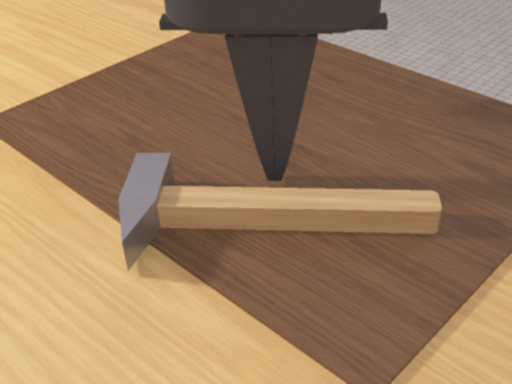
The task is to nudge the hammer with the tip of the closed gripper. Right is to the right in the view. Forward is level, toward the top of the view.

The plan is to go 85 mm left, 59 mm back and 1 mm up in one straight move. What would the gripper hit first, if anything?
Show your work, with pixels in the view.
Path of the gripper's tip: (275, 175) to (132, 236)
Height above the table: 4 mm to 6 mm
After 36 mm, a finger hits the hammer at (227, 187).
Answer: The hammer
